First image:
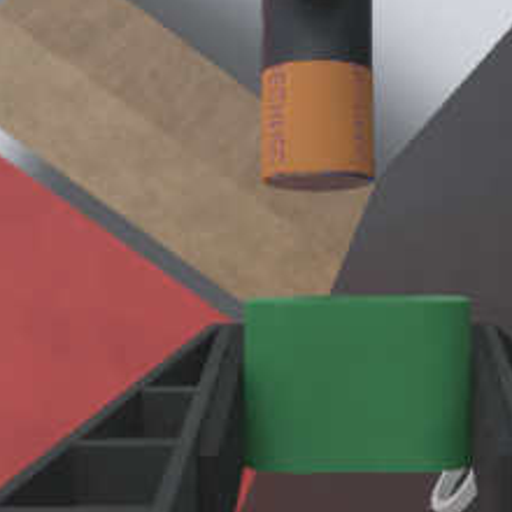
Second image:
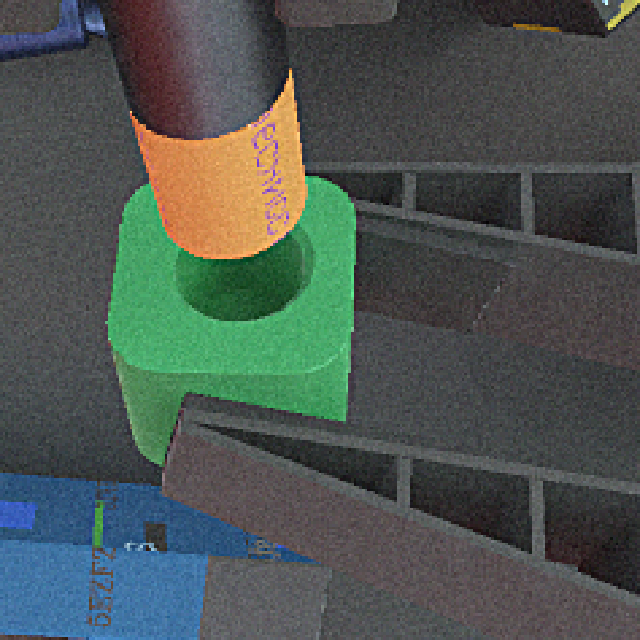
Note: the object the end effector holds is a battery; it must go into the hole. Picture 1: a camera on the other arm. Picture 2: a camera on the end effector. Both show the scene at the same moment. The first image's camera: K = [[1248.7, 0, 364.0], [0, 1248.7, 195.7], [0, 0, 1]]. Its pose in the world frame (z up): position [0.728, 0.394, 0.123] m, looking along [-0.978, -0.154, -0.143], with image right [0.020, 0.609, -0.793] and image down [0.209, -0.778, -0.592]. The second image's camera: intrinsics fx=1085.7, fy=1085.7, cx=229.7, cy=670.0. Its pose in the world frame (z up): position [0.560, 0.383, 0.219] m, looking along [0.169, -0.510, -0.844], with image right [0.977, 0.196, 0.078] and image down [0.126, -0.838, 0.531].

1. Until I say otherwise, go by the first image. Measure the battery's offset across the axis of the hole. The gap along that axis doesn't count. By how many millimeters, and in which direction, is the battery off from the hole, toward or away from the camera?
1 mm toward the camera

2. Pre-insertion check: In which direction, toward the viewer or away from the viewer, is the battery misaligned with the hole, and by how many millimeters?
Toward the viewer, 1 mm

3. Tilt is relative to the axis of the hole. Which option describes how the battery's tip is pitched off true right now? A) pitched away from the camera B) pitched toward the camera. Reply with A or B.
B

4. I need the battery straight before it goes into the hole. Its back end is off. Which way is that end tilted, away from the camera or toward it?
Away from the camera.

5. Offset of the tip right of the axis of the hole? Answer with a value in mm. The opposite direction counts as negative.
-6

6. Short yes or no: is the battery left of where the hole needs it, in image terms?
Yes

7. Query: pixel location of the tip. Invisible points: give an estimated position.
(318, 183)

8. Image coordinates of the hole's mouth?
(365, 298)

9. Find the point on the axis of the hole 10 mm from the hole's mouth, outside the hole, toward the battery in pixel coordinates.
(365, 219)

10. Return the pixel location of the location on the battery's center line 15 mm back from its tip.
(317, 69)

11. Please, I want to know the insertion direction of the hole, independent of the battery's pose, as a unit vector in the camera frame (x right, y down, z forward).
[0.00, 1.00, -0.06]

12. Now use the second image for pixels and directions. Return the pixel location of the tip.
(233, 203)

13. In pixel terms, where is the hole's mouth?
(238, 261)

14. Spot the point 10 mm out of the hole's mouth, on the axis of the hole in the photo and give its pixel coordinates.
(233, 192)

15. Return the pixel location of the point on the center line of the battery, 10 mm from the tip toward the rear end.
(215, 118)

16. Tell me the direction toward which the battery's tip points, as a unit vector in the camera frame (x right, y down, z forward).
[0.16, 0.36, 0.92]

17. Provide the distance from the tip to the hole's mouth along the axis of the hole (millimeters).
15

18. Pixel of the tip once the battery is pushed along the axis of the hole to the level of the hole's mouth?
(241, 305)

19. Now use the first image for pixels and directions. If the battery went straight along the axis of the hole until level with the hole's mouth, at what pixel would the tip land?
(318, 298)
